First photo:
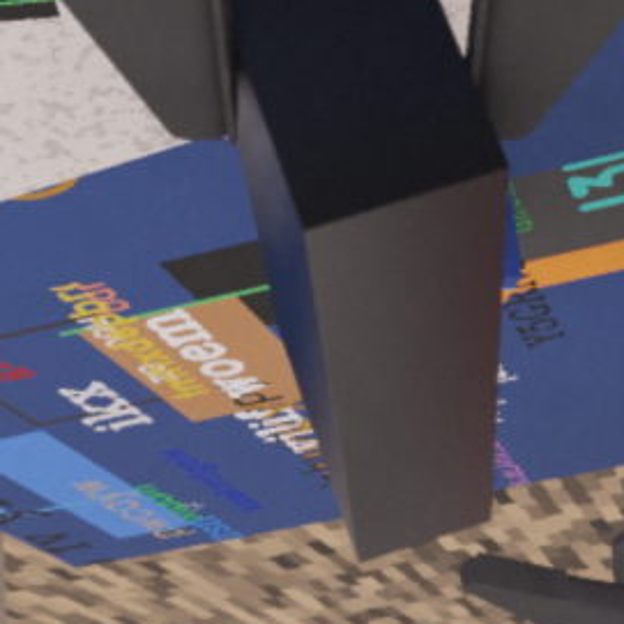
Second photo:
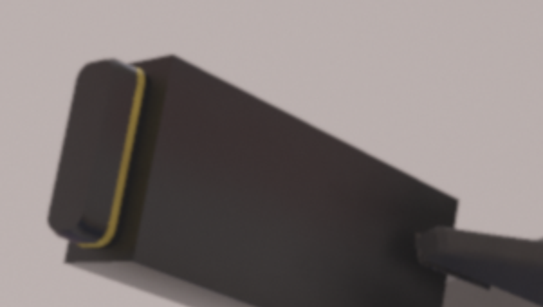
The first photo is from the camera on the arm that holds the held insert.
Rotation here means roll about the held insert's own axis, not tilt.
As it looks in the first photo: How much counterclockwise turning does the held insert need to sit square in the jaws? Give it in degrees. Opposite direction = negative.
-18
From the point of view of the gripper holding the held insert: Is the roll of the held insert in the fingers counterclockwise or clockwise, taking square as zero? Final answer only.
counterclockwise
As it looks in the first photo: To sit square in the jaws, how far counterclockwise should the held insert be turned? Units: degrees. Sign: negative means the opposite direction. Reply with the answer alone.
-18
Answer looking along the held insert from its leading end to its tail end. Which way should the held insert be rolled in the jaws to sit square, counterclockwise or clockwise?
counterclockwise
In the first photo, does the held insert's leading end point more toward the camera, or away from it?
away
